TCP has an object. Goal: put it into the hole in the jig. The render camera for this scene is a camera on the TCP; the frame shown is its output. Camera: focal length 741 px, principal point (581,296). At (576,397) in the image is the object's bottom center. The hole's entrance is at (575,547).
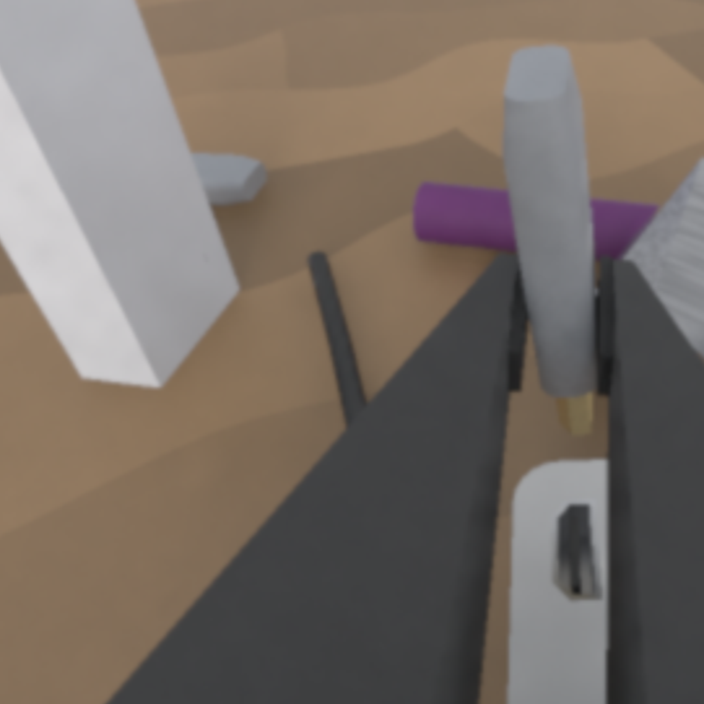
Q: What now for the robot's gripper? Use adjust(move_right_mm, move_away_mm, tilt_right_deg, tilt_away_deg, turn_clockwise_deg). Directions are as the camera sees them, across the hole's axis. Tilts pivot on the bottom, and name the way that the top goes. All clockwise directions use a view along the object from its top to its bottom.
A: adjust(0.1, -12.5, 5, 0, -4)

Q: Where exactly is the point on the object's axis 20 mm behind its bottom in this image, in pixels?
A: (563,291)

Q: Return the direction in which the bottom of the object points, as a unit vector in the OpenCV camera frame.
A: [0.07, 0.76, 0.64]

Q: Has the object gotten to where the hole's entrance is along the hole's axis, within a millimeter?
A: no

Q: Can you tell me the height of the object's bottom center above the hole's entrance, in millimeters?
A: 19 mm

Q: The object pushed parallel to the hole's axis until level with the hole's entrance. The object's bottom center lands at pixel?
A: (575,477)

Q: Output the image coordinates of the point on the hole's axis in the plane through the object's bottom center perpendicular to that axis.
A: (576,468)
